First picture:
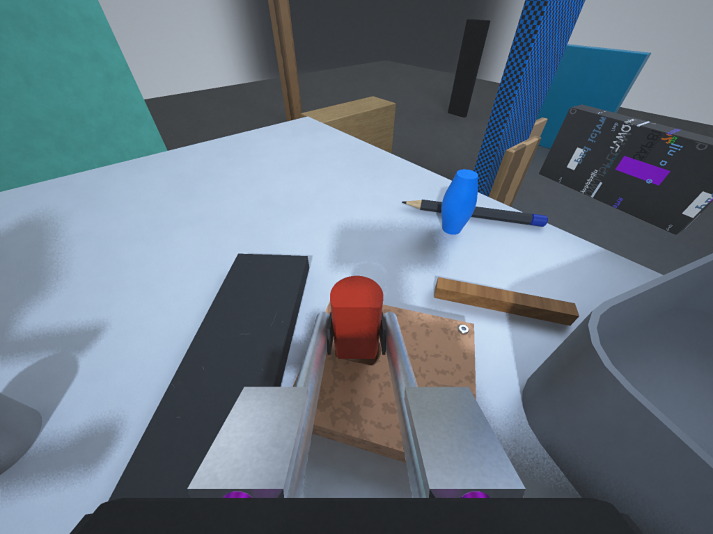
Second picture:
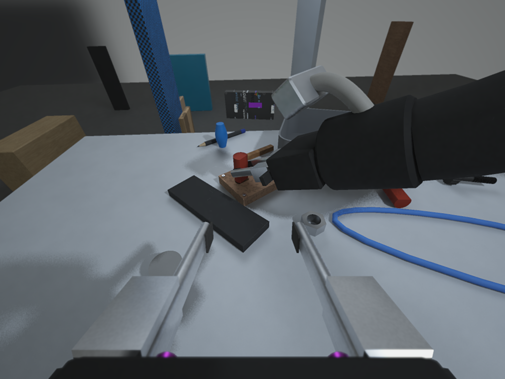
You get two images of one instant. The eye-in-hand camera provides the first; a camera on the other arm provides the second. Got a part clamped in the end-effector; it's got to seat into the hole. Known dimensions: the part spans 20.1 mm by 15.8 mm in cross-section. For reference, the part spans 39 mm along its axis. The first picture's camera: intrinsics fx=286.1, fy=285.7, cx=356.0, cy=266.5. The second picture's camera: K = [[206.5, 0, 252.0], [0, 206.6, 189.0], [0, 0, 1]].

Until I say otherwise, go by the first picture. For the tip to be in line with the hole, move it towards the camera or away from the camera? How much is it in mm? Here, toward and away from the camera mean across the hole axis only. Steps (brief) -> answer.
The first picture: tip at (356, 347), hole at (358, 349)
The second picture: tip at (241, 178), hole at (241, 179)
Let g be the gap along the axis, d the offset away from the first picture's camera, and s the offset to the right in the first picture
s ≈ -0.8 mm
In the first picture it looks 0.8 mm out along the axis: 0.49 g + 0.87 d = 0.8
In the second picture it looks 1.2 mm out along the axis: 0.8 g + 0.41 d + 0.45 s = 1.2
Solving: g = 2.1 mm, d = -0.3 mm
Answer: away, 0.3 mm
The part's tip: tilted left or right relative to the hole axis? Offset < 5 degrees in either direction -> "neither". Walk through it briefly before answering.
Tip at (356, 347)
30 mm back along its center line: (356, 308)
If it were straight, that would be at (356, 308)
The difference has a component of 0.2 px right
At about 2.53 px/mm, that's 0.2 / 2.53 = 0.1 mm
Its rear end leans asin(0.1 / 30) = 0° that way
Answer: neither
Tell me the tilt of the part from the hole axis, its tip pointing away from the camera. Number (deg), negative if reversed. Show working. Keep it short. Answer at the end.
If it were straight, the part would be seen about 30° from end-on
It's seen about 29° from end-on
Its rear end leans 30 - 29 = 1° towards the camera, so its tip points away from the camera
Answer: 1
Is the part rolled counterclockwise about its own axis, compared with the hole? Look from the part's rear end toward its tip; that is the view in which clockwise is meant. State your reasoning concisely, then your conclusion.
Across its tip, its midline runs from (335, 347) to (377, 347)
Matched to the hole, that would run from (336, 342) to (377, 352)
So it's rolled about 15° counterclockwise
Answer: yes
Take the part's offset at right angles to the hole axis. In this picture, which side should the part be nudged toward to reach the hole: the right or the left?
It should be nudged toward the right.
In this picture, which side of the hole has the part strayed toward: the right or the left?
It has strayed toward the left.
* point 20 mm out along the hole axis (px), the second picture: (241, 168)
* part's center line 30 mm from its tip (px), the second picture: (240, 161)
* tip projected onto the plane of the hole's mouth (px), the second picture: (241, 179)
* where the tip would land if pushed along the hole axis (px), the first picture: (356, 349)
